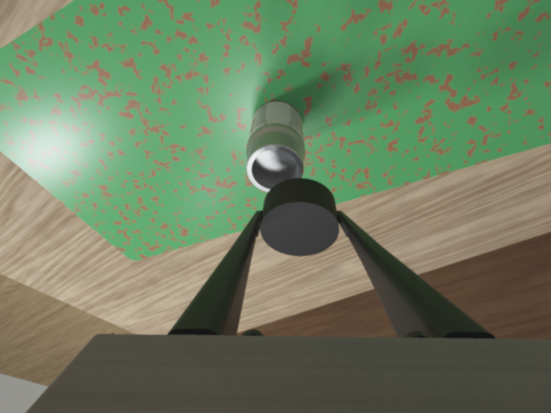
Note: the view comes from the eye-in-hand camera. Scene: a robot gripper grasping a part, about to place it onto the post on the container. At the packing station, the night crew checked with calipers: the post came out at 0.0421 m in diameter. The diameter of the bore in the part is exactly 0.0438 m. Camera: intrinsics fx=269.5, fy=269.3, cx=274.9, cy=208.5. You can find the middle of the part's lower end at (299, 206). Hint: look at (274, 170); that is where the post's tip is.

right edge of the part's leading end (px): (335, 207)
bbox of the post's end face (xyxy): [247, 145, 302, 192]
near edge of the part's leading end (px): (299, 177)
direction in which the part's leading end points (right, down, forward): [0.07, -0.67, 0.74]
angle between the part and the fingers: 25 degrees
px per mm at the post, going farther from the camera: 1.2
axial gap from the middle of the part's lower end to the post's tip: 29 mm
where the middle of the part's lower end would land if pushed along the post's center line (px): (297, 182)

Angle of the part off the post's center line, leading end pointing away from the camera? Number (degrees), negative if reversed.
-1

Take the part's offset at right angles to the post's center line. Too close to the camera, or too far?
Too far.

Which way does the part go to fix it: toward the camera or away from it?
Toward the camera, 10 mm.

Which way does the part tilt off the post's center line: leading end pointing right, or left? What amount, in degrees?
3 degrees right
